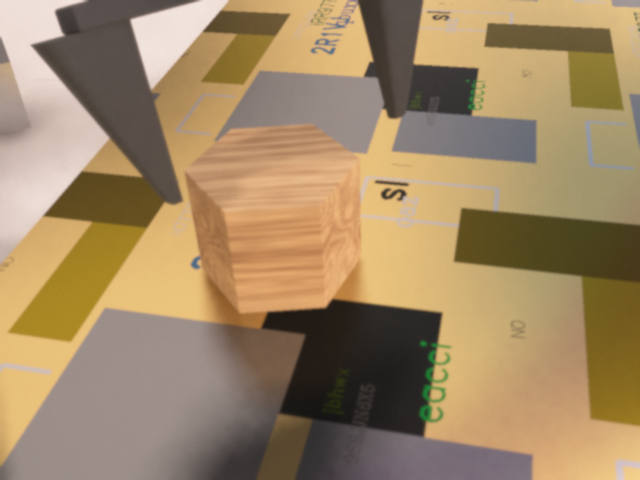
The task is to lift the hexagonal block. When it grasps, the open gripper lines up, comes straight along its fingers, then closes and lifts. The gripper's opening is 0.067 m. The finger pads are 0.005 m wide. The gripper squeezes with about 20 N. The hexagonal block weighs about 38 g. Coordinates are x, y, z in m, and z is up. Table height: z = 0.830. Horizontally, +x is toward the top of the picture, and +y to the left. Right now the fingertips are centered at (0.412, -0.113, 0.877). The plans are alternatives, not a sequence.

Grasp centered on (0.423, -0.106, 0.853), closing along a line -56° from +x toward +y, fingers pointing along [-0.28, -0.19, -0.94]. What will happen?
It's held firmly, and lifts cleanly.

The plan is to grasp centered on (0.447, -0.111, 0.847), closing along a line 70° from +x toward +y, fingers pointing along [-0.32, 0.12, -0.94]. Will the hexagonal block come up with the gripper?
No.

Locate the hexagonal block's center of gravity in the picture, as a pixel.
(277, 215)
